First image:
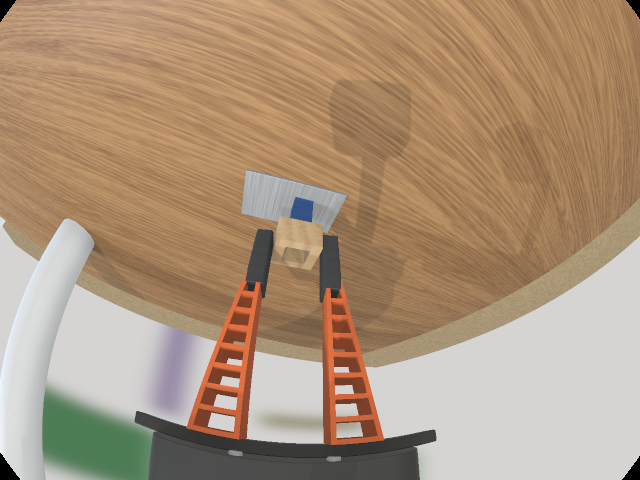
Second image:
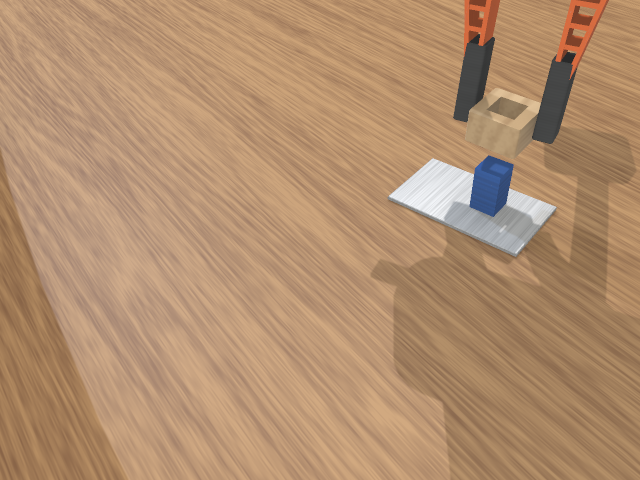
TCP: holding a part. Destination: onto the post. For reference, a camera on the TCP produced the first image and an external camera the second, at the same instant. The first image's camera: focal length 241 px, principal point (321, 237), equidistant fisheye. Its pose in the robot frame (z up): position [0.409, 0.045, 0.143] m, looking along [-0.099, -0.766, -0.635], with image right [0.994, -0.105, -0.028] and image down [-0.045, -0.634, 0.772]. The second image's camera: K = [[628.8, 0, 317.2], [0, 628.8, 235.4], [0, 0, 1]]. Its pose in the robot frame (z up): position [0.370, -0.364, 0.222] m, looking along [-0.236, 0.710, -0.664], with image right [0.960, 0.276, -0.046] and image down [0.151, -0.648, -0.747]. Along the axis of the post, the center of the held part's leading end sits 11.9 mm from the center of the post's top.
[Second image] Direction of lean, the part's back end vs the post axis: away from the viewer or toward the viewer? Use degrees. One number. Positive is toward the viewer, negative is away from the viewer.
2

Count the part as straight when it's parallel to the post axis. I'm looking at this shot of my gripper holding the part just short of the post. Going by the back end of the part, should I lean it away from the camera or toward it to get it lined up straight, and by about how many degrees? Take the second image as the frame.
Away from the camera, 2°

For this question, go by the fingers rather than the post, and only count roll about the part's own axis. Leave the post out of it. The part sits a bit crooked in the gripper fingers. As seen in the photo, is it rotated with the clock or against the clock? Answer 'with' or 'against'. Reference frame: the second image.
with

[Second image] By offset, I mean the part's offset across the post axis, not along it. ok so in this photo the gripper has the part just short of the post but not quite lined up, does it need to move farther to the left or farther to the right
farther to the left

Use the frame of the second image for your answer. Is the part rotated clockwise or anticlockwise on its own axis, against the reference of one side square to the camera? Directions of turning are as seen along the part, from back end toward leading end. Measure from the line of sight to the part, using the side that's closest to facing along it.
Clockwise

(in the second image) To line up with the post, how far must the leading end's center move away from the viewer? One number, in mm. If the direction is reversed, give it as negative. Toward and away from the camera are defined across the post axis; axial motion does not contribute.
-9.7
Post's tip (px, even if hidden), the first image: (299, 229)
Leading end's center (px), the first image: (297, 233)
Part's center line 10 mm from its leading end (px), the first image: (296, 245)
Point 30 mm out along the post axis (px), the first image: (295, 264)
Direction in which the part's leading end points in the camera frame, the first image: [0.01, -0.79, 0.61]
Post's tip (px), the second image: (494, 166)
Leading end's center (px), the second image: (501, 137)
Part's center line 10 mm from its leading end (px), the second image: (504, 120)
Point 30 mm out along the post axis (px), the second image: (503, 115)
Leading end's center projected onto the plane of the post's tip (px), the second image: (498, 156)
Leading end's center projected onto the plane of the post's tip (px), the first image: (298, 220)
